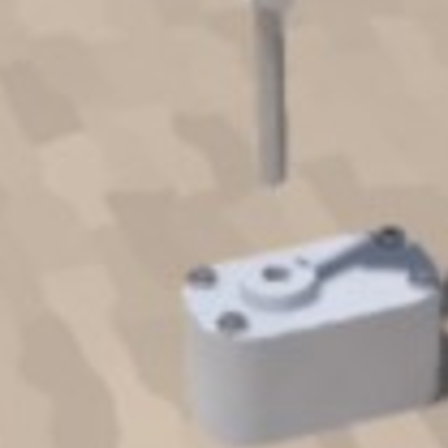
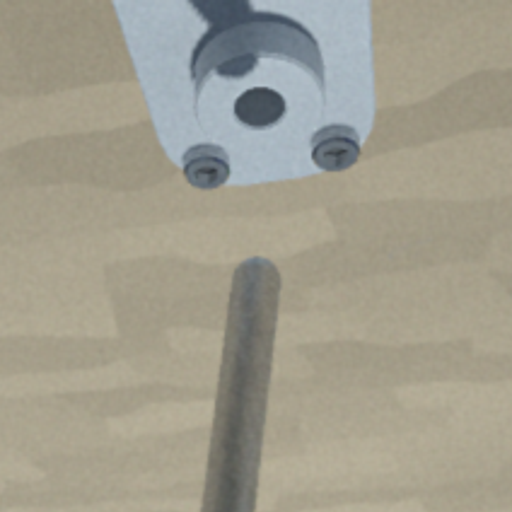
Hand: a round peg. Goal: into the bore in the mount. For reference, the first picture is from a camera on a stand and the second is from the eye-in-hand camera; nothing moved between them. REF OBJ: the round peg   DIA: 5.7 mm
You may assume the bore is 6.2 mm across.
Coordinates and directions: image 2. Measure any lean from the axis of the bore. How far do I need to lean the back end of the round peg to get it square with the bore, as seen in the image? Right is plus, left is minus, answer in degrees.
7.0°
